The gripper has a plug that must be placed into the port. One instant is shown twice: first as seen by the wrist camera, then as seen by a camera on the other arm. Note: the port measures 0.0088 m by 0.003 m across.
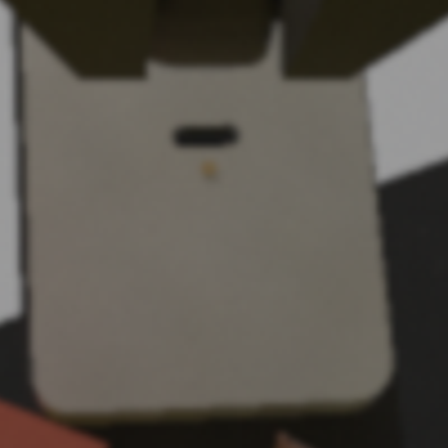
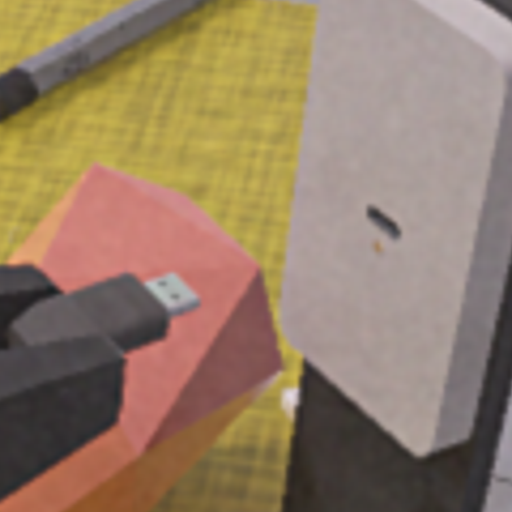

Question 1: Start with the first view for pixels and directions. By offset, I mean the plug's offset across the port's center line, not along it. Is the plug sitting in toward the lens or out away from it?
in
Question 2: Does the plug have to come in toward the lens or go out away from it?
out
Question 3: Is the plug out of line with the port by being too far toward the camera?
Yes
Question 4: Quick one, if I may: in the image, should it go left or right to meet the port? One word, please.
right
